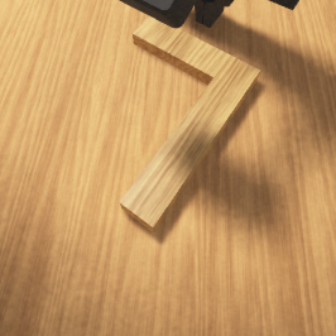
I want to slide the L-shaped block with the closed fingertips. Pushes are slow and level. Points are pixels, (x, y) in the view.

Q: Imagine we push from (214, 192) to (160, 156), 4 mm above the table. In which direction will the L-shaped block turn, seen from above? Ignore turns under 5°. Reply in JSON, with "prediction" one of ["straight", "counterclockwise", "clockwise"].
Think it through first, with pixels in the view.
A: In the view, it goes mostly left.
The center of mass is at (190, 100).
The push's line passes below the center of mass.
Pushing left, below the center of mass, turns it clockwise.
Answer: {"prediction": "clockwise"}
